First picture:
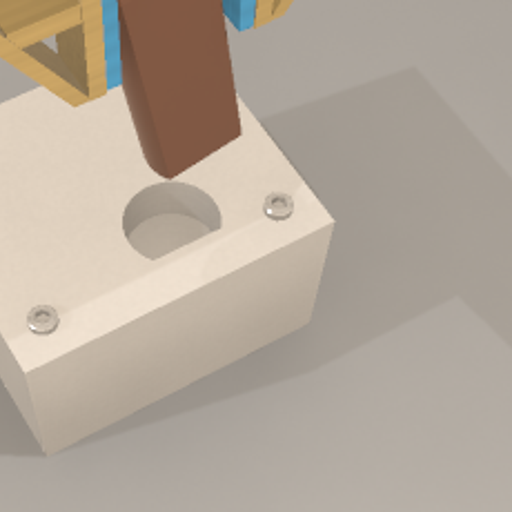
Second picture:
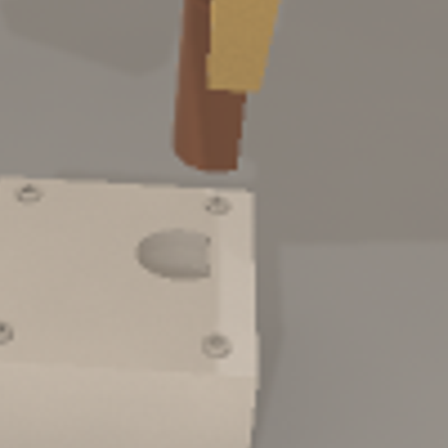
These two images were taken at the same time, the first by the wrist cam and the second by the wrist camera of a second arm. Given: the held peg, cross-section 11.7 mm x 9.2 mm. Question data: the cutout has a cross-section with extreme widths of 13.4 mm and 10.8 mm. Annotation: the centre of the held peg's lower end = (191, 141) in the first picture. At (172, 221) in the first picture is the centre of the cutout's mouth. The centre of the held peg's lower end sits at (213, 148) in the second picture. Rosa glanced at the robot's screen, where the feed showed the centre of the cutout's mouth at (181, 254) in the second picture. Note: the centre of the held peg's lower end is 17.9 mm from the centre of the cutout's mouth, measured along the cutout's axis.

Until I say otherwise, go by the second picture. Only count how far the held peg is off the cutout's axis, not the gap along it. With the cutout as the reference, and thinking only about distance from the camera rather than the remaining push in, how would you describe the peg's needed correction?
Closer to the camera

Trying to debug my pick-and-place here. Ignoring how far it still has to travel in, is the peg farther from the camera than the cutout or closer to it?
Farther

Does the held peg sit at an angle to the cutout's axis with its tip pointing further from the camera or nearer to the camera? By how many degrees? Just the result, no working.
12 deg further

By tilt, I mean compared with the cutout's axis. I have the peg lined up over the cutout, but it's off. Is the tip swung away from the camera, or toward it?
Away from the camera.

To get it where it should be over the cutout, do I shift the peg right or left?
left

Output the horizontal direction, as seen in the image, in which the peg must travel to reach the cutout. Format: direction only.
left

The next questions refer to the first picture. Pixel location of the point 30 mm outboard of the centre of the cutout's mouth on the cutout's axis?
(174, 37)

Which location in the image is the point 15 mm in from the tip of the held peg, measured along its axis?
(170, 48)

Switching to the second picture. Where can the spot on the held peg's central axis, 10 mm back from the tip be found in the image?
(219, 93)

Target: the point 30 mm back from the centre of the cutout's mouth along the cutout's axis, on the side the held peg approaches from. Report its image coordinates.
(194, 71)

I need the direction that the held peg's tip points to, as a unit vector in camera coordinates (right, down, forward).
[-0.11, 0.64, 0.76]

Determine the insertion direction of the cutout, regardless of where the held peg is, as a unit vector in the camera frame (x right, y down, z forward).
[-0.10, 0.78, 0.61]

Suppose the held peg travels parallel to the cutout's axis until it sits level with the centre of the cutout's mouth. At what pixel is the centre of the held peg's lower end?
(204, 253)

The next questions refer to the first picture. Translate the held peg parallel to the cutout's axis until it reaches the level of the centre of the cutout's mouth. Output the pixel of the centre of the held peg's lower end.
(188, 238)
